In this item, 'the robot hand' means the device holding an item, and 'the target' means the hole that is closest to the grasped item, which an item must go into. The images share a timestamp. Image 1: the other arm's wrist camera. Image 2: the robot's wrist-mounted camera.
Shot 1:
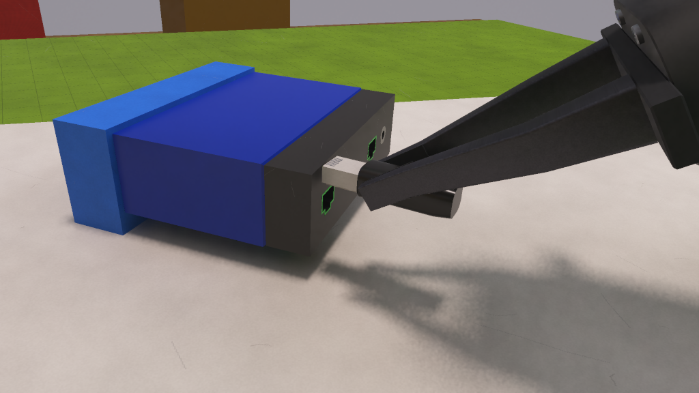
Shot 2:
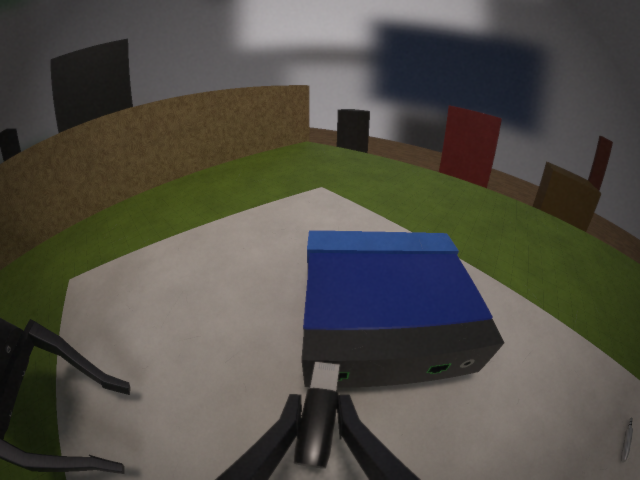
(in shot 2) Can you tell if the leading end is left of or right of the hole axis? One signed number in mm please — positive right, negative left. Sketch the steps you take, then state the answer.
Leading end at (327, 366), hole at (336, 375)
Gap along the axis ≈ 1.8 mm
Pushed straight in, it lands at (327, 362)
Its miss has a component of 8.7 px left
Scale that way ≈ 1.95 px/mm
Offset = 8.7 / 1.95 = 4.5 mm
Final answer: -4.5
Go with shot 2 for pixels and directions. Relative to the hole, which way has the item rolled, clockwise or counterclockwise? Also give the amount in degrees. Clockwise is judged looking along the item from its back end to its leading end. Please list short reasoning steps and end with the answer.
Across its leading end, its midline runs from (315, 364) to (339, 367)
Matched to the hole, that would run from (315, 364) to (339, 367)
So it's rolled about 0°
Final answer: 0 deg
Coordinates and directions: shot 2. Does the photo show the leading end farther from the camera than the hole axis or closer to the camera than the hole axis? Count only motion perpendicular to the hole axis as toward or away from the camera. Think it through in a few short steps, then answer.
Shot 2: leading end at (327, 366), hole at (336, 375)
Shot 1: leading end at (329, 168), hole at (328, 197)
Let g be the gap along the axis, d the offset away from shot 2's camera, and s the offset to the right in shot 2
s ≈ -4.5 mm
In shot 2 it looks -5.0 mm out along the axis: 0.9 g + 0.43 d + 0.01 s = -5.0
In shot 1 it looks -10.8 mm across the axis (down is positive): 0.85 d - 0.52 s = -10.8
Solving: g = 1.9 mm, d = -15.5 mm
Final answer: Closer
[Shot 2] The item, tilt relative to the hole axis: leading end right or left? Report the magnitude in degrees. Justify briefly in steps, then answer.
Leading end at (327, 366)
30 mm back along its center line: (317, 423)
If it were straight, that would be at (326, 424)
The difference has a component of 8.9 px left
At about 2.36 px/mm, that's 8.9 / 2.36 = 3.8 mm
Its back end leans asin(3.8 / 30) = 7° that way, so its leading end points right
Final answer: 7 deg right
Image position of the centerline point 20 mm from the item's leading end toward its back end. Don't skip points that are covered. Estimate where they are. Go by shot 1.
(377, 180)
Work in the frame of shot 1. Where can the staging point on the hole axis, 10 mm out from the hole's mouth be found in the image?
(351, 202)
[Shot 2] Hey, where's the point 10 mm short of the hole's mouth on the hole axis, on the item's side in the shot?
(336, 392)
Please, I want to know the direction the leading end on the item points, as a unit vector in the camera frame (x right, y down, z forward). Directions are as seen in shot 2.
[0.15, -0.54, 0.83]
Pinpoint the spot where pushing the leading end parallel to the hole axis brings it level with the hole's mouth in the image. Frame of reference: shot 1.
(324, 167)
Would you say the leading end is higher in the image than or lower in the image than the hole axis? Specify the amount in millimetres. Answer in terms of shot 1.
11.1 mm higher
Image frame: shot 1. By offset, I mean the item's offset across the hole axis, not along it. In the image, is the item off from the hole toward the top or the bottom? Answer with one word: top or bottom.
top
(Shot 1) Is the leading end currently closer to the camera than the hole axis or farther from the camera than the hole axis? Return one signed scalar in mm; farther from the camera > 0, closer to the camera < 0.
-11.6
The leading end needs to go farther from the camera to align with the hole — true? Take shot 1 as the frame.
Yes
